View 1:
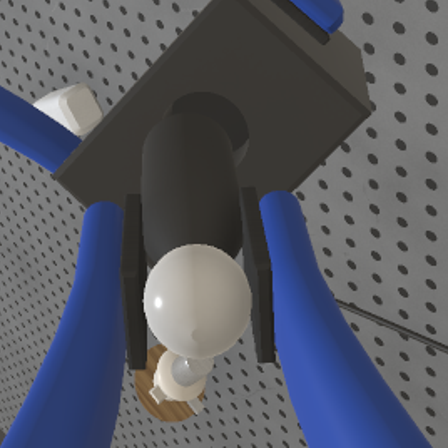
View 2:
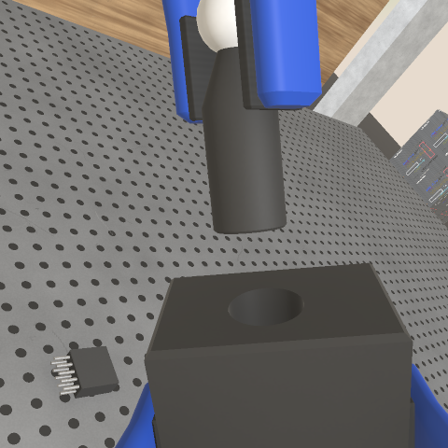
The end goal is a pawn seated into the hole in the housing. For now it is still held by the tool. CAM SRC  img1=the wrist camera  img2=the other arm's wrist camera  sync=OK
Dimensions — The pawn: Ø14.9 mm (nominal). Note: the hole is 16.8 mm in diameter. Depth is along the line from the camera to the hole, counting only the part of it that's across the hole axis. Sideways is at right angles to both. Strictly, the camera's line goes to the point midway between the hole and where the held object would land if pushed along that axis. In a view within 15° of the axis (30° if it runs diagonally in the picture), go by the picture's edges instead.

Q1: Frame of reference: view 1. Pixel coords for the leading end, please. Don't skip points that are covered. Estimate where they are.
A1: (187, 152)
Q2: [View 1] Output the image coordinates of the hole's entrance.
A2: (203, 135)
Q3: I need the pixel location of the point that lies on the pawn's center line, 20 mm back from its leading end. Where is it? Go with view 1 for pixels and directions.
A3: (191, 215)
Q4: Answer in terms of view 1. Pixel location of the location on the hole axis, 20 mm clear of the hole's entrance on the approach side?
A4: (187, 170)
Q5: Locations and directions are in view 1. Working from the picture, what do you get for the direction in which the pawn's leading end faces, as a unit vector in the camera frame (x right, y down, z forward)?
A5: [0.01, -0.29, 0.96]
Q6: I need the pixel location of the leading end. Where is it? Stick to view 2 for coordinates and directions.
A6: (250, 228)
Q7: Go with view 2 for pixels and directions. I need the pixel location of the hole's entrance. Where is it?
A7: (266, 305)
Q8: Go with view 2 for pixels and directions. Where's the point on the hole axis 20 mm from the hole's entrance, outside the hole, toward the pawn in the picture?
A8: (258, 220)
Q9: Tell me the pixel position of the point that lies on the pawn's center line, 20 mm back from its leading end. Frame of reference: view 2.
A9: (241, 127)
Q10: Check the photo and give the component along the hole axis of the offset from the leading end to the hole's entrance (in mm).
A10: 19.0
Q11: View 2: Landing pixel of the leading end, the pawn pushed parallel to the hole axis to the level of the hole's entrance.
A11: (257, 310)
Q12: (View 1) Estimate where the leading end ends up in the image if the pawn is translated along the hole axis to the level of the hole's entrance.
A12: (202, 121)
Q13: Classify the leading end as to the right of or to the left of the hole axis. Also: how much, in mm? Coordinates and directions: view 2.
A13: 1.9 mm left
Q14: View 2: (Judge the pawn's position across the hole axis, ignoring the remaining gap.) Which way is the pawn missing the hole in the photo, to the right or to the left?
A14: It's missing it to the left.
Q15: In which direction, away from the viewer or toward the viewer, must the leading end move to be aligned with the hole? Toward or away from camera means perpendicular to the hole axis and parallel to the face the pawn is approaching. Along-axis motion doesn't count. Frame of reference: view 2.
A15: away
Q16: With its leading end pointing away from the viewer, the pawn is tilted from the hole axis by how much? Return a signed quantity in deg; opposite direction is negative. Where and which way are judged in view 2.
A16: -14
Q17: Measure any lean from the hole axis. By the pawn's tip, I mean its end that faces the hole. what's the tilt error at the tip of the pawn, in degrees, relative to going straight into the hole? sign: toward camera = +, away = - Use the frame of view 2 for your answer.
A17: +14°
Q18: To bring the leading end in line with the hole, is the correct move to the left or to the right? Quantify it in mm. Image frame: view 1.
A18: 1.3 mm right
